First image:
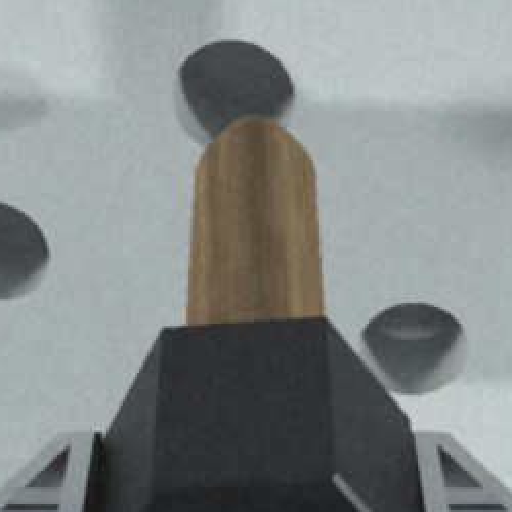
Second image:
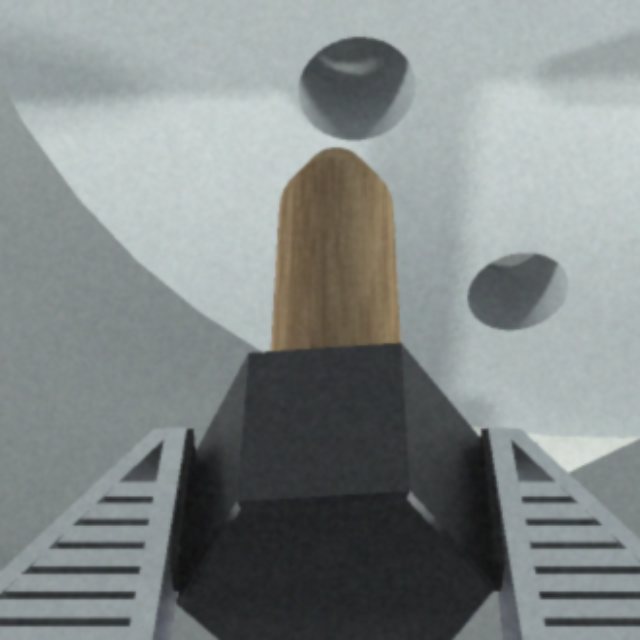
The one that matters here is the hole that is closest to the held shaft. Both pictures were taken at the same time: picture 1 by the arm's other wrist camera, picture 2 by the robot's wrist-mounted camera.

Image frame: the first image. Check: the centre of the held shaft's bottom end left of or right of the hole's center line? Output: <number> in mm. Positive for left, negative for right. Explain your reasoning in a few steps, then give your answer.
Tip at (255, 143), hole at (233, 99)
Gap along the axis ≈ 18.3 mm
Pushed straight in, it lands at (264, 88)
Its miss has a component of 28.3 px right
Scale that way ≈ 6.97 px/mm
Offset = 28.3 / 6.97 = 4.1 mm
=> -4.1

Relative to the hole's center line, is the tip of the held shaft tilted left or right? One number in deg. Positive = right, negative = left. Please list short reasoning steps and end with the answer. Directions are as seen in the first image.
Tip at (255, 143)
50 mm back along its center line: (255, 383)
If it were straight, that would be at (220, 348)
The difference has a component of 41.2 px right
At about 9.45 px/mm, that's 41.2 / 9.45 = 4.4 mm
Its tail end leans asin(4.4 / 50) = 5° that way, so its tip points left
=> -5

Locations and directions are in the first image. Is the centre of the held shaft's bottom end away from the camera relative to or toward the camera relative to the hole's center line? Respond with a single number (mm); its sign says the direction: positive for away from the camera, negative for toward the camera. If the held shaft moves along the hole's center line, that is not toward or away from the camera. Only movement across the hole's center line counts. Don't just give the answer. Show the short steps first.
The first image: tip at (255, 143), hole at (233, 99)
The second image: tip at (336, 174), hole at (357, 90)
Let g be the gap along the axis, d the offset away from the first image's camera, and s the offset to the right in the first image
s ≈ 4.1 mm
In the first image it looks 4.9 mm out along the axis: 0.4 g + 0.92 d - 0.02 s = 4.9
In the second image it looks 10.9 mm out along the axis: 0.54 g - 0.8 d - 0.26 s = 10.9
Solving: g = 18.4 mm, d = -2.6 mm
=> -2.6

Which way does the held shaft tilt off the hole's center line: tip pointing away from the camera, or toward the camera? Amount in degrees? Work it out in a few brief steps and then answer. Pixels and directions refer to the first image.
If it were straight, the held shaft would be seen about 25° from end-on
It's seen about 30° from end-on
Its tail end leans 30 - 25 = 5° away from the camera, so its tip points toward the camera
=> Toward, 5 degrees
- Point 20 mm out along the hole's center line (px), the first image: (220, 160)
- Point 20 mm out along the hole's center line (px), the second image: (368, 169)
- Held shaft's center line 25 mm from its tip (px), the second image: (336, 276)
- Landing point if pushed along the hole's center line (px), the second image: (327, 102)

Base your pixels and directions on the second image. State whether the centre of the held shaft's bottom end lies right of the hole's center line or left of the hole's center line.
Left

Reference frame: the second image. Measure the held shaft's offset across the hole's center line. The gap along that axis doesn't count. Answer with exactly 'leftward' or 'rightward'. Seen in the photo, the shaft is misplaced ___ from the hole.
leftward
